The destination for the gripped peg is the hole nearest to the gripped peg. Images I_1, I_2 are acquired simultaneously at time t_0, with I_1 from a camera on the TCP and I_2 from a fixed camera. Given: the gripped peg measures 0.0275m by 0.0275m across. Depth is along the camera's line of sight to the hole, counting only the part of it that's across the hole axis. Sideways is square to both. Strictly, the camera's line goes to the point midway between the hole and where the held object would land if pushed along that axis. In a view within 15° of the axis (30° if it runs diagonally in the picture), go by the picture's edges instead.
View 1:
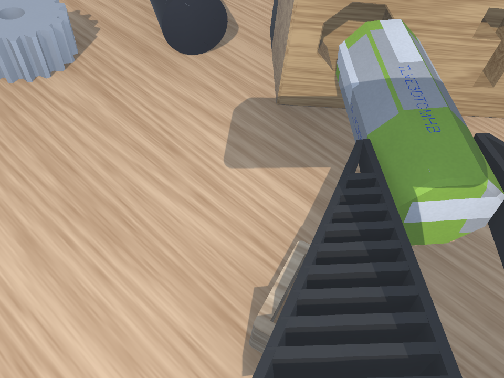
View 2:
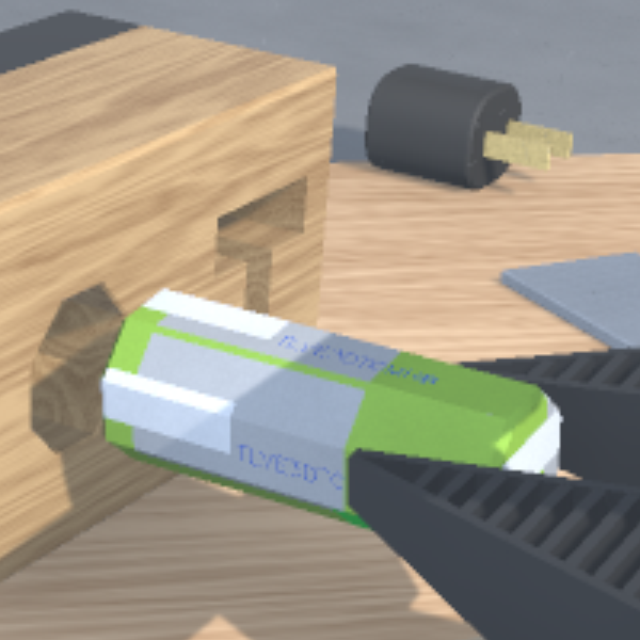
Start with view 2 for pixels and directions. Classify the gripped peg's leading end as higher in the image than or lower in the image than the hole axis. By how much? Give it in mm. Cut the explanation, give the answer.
higher, 3 mm
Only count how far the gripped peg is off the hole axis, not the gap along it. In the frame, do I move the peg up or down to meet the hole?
down
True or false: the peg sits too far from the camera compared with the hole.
True
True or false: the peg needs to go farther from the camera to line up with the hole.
False
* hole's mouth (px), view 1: x=357, y=41
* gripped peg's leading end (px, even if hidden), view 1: x=375, y=55
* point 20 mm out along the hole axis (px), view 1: x=368, y=72
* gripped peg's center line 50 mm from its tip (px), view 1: x=416, y=155
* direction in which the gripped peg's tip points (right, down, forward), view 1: [-0.04, -0.78, 0.63]
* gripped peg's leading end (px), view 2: x=142, y=373
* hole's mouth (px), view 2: x=80, y=370
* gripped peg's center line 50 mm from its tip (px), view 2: x=405, y=446
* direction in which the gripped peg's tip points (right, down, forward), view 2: [-0.85, -0.27, 0.46]
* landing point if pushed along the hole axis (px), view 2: x=95, y=359
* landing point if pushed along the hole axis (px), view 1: x=369, y=40
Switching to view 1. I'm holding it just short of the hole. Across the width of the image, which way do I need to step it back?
To the left.
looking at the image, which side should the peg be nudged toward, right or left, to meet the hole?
left
